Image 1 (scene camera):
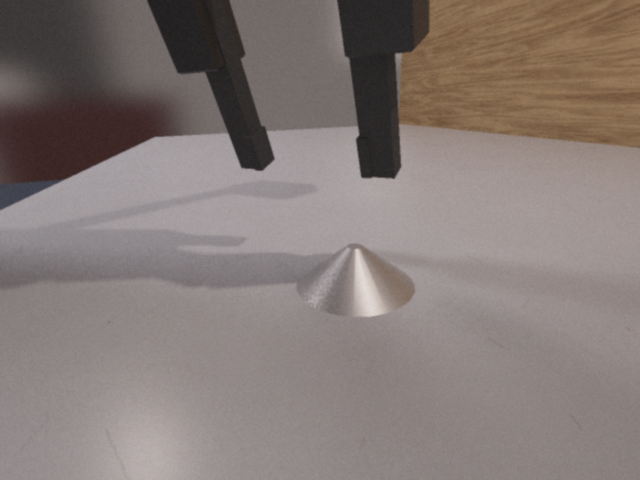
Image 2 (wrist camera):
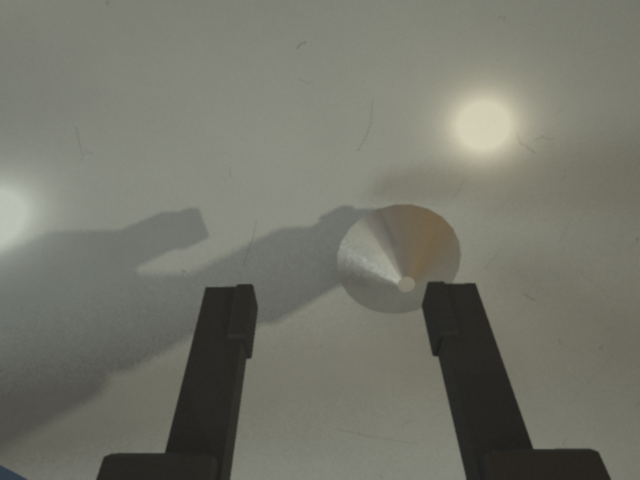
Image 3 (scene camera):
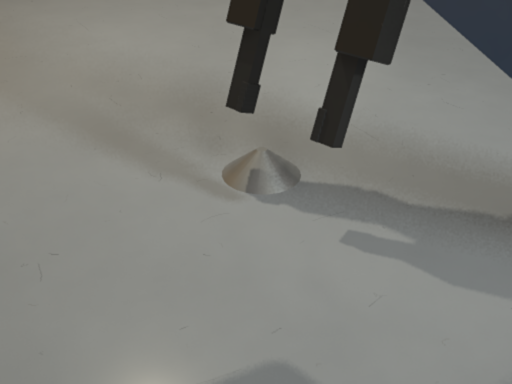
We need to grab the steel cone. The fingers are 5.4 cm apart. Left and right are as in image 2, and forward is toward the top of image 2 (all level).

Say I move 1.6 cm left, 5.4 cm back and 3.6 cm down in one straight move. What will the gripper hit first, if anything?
Nothing

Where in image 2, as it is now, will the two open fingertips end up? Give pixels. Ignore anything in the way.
(240, 354) and (358, 352)

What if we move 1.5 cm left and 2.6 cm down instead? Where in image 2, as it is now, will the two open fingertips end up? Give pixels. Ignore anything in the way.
(225, 258) and (368, 256)

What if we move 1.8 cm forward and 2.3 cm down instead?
(262, 216) and (414, 213)

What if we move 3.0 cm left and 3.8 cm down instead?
(195, 244) and (328, 242)
